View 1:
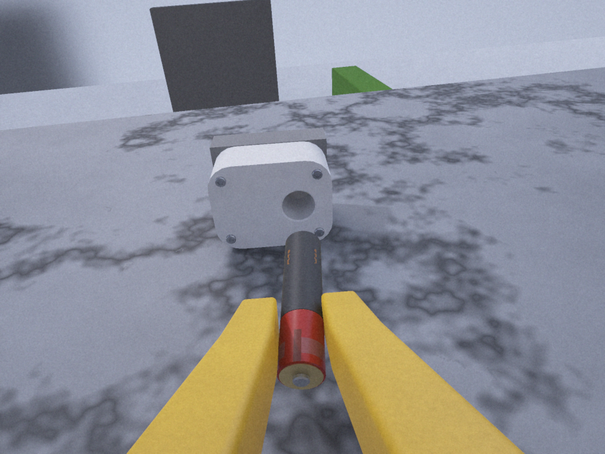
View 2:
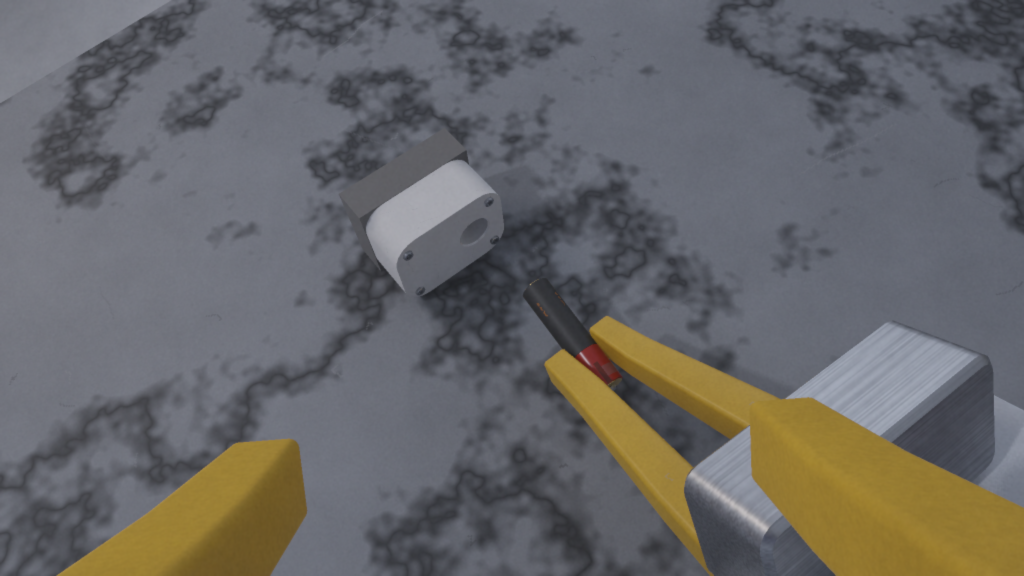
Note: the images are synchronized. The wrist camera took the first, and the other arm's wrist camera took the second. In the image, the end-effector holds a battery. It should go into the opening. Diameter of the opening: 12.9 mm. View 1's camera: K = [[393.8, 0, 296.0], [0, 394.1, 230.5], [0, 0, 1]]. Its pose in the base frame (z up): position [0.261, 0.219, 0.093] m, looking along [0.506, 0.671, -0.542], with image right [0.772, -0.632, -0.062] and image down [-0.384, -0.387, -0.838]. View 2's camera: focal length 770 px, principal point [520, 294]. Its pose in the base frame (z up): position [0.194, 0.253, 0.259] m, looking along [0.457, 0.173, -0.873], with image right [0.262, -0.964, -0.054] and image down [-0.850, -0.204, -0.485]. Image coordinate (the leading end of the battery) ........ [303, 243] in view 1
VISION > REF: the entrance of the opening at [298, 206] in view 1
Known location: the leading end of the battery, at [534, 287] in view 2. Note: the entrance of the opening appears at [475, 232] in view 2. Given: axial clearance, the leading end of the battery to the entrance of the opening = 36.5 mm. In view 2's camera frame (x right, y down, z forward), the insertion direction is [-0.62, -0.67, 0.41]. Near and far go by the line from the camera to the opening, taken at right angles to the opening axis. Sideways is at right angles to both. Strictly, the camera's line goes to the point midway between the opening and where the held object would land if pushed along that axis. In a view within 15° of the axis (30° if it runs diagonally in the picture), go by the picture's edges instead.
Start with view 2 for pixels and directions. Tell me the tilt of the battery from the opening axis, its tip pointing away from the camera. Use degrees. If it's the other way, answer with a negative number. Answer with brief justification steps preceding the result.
Tip at [534, 287]
30 mm back along its center line: [585, 354]
If it were straight, that would be at [591, 347]
The difference has a component of 1.6 px farther from the camera
At about 0.92 px/mm, that's 1.6 / 0.92 = 1.7 mm
Its back end leans asin(1.7 / 30) = 3° that way, so its tip points closer to the camera
=> -3
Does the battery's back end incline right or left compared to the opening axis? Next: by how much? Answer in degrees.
left, 6°
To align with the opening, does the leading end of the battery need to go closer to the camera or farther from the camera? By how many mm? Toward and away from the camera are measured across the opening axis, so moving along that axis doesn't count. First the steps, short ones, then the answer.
View 2: tip at [534, 287], opening at [475, 232]
View 1: tip at [303, 243], opening at [298, 206]
Let g be the gap along the axis, d the offset away from view 2's camera, and s the offset to the right in view 2
s ≈ 2.1 mm
In view 2 it looks 28.0 mm out along the axis: 0.87 g + 0.5 d = 28.0
In view 1 it looks 11.2 mm out along the axis: 0.49 g + 0.84 d - 0.24 s = 11.2
Solving: g = 36.4 mm, d = -7.3 mm
=> farther, 7.3 mm
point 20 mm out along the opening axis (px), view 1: [301, 234]
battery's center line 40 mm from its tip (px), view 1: [301, 360]
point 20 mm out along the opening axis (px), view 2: [507, 267]
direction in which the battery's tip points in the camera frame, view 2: [-0.56, -0.75, 0.35]
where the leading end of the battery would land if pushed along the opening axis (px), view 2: [472, 221]
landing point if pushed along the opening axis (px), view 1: [296, 188]
